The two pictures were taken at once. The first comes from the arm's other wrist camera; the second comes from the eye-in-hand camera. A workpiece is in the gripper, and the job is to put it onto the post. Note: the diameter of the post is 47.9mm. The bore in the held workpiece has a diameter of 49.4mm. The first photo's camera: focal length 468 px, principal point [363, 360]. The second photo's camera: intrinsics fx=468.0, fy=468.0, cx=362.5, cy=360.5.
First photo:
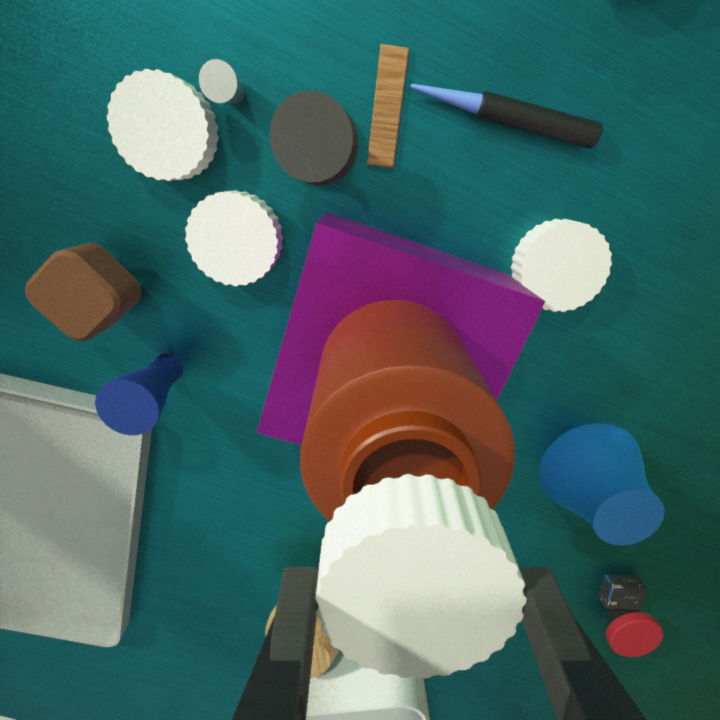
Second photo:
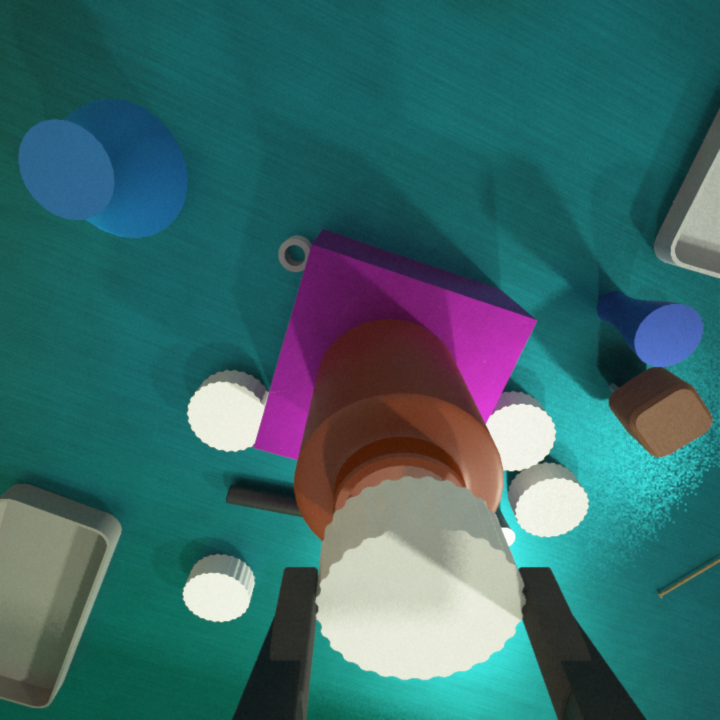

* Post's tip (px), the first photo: [410, 489]
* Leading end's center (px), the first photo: [413, 550]
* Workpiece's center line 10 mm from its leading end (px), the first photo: [416, 577]
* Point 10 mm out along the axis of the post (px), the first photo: [413, 509]
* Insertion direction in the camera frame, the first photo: [0.00, -0.37, 0.93]
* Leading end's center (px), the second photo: [412, 552]
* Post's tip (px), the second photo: [401, 513]
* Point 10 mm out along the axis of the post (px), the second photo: [404, 534]
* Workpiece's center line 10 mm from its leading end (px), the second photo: [416, 579]
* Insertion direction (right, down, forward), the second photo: [0.00, -0.37, 0.93]
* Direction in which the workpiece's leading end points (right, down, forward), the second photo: [-0.01, -0.37, 0.93]
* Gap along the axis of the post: 23 mm
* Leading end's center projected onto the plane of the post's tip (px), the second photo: [405, 502]
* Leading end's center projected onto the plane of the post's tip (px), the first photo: [406, 501]
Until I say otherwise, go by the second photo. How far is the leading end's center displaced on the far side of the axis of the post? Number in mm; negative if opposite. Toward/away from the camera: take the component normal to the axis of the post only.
-5
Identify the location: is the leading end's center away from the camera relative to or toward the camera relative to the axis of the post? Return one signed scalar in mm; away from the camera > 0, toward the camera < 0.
-5
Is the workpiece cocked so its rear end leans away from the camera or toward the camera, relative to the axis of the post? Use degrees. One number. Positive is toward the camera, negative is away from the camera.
0
